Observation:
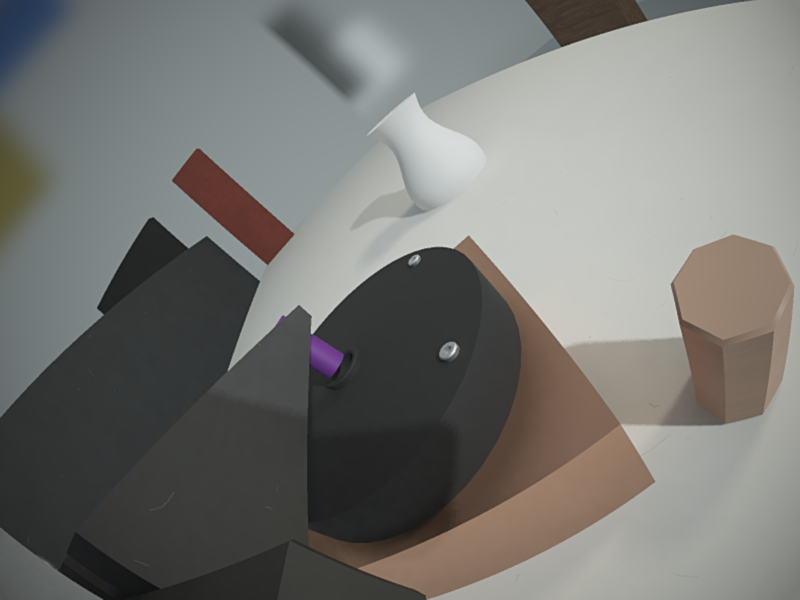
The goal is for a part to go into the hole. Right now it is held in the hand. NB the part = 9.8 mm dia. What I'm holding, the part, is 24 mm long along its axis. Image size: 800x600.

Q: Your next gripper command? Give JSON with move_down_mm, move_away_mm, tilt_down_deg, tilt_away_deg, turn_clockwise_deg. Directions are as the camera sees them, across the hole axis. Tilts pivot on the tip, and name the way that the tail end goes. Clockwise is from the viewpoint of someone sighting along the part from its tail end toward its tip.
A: {"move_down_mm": -1.0, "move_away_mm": 7.1, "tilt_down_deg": -4, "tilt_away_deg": -13, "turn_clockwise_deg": 0}
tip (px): (335, 366)
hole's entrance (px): (340, 365)
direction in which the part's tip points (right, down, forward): [0.80, 0.55, 0.22]
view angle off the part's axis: 80°
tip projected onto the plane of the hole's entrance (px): (345, 373)
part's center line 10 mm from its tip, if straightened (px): (313, 349)
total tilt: 13°
